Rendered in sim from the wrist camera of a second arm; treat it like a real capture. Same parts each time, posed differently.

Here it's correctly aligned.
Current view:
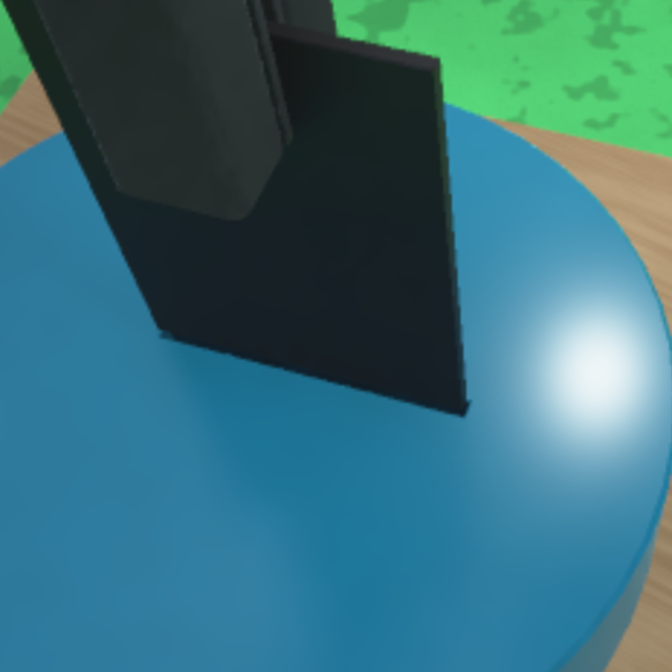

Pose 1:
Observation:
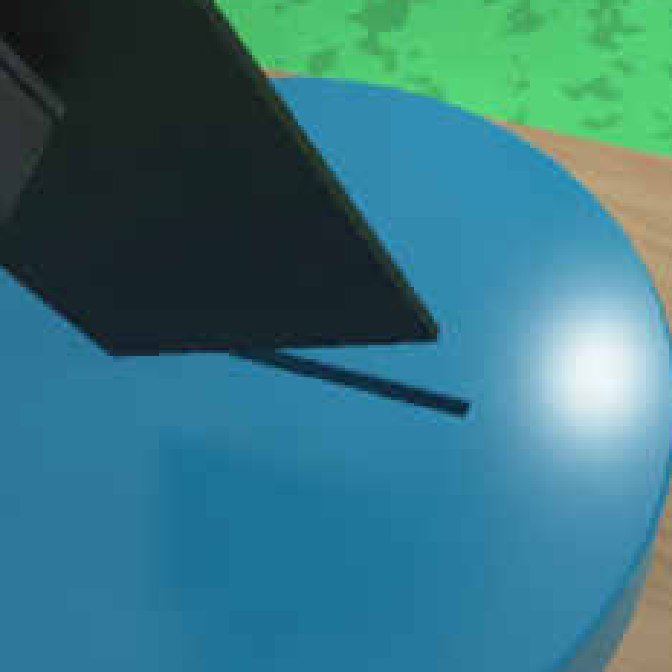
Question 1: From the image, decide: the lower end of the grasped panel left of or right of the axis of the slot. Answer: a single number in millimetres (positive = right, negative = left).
-4.4
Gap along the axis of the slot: 17.4 mm

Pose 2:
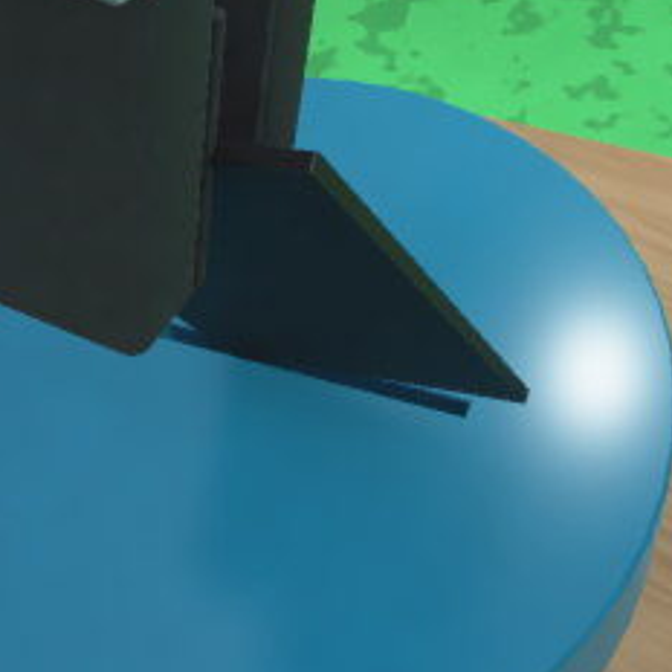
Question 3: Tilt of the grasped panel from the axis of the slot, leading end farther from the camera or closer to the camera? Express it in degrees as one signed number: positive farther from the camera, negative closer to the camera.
7
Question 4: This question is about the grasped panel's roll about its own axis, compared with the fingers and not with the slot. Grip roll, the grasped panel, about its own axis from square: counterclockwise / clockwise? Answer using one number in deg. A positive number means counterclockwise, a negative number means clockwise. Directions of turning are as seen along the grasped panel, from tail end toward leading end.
-8
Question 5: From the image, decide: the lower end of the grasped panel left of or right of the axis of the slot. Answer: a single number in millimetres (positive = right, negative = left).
8.1
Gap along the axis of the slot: 5.4 mm

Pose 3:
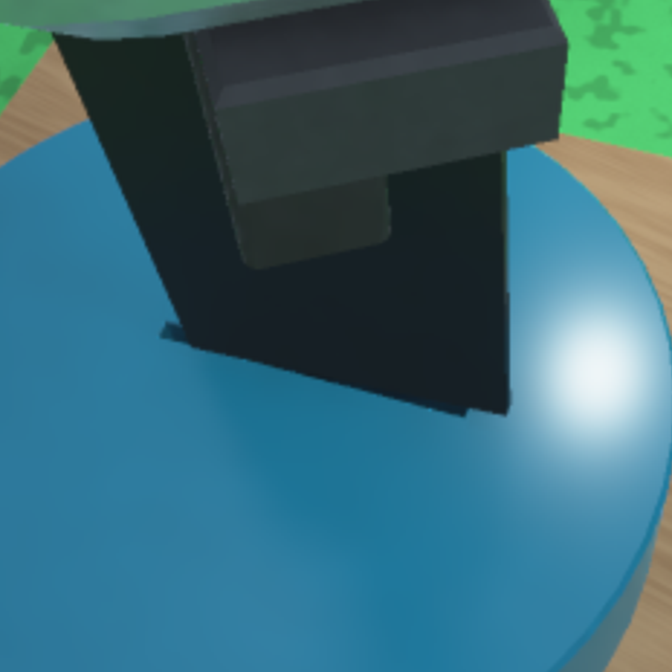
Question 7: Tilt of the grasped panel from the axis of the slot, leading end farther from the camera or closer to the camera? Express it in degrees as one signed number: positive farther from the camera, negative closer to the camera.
0
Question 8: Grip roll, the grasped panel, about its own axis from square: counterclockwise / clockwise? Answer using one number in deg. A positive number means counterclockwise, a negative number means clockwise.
-32
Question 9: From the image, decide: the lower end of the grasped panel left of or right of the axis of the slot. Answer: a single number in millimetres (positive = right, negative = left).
4.8
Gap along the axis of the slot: 2.0 mm

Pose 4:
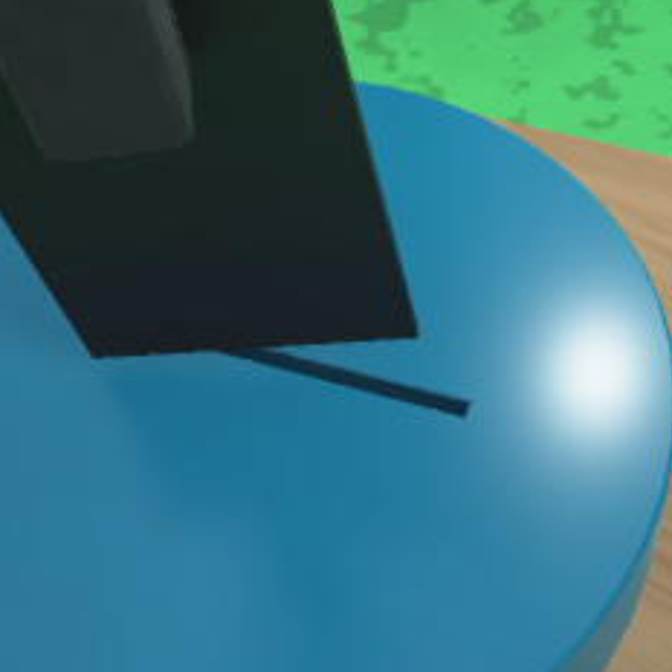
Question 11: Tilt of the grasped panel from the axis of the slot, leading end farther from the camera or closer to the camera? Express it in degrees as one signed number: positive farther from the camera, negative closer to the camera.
-7
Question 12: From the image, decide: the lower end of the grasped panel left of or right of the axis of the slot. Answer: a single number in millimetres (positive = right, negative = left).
-6.5
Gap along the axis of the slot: 4.7 mm

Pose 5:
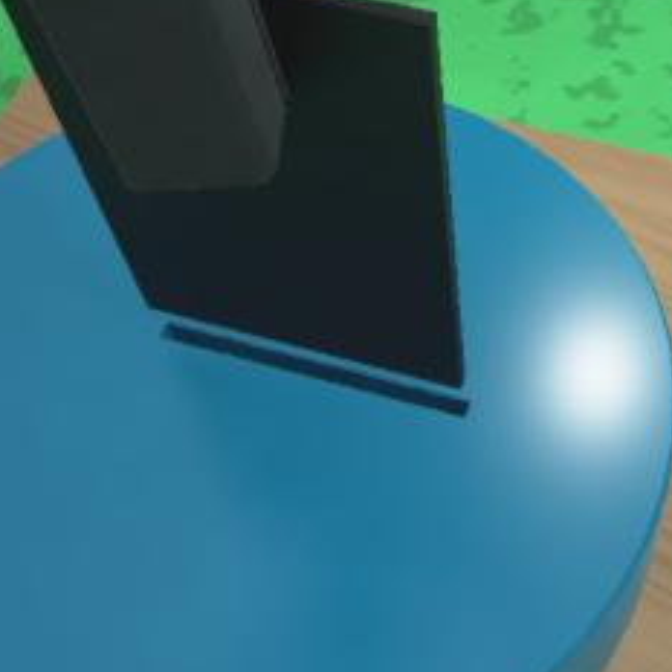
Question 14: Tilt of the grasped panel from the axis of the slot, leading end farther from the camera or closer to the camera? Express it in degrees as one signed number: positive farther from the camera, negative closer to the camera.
0
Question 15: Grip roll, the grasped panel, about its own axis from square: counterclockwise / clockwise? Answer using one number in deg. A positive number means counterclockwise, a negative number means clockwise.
-17
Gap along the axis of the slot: 6.2 mm

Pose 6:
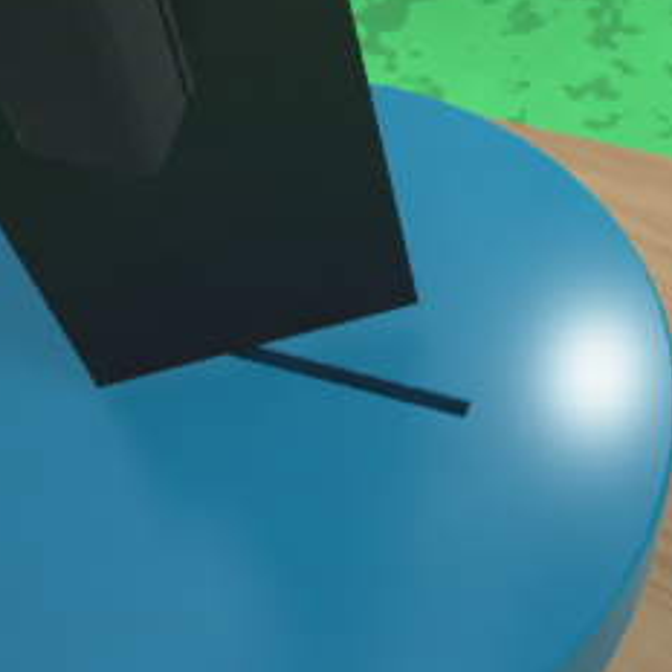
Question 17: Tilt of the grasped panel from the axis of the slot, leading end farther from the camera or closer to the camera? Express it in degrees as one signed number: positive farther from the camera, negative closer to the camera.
-8
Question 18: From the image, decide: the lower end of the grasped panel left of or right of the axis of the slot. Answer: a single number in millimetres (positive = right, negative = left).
-5.7
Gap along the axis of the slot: 2.8 mm

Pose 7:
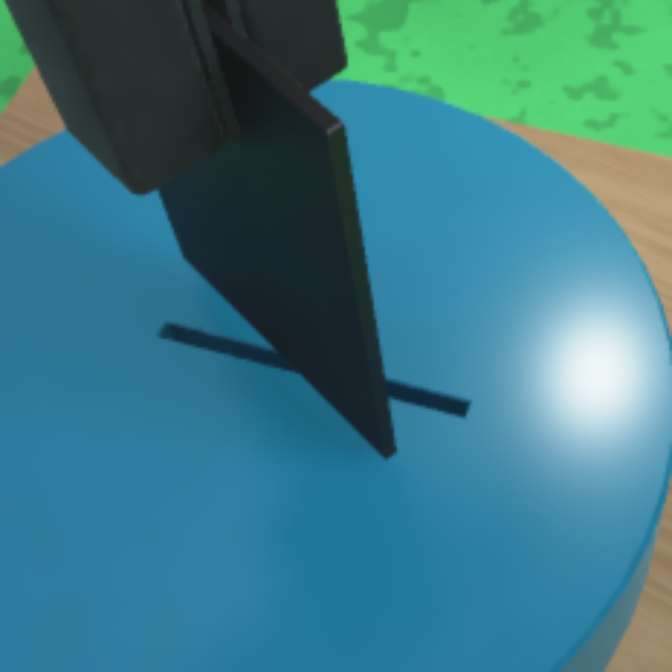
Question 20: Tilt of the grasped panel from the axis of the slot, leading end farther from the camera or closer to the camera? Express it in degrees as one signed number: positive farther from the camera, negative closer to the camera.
1
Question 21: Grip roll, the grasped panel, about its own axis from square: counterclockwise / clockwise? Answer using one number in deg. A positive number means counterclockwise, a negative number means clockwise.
0
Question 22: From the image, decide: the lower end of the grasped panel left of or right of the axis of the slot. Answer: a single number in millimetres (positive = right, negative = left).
-2.8
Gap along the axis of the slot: 2.7 mm
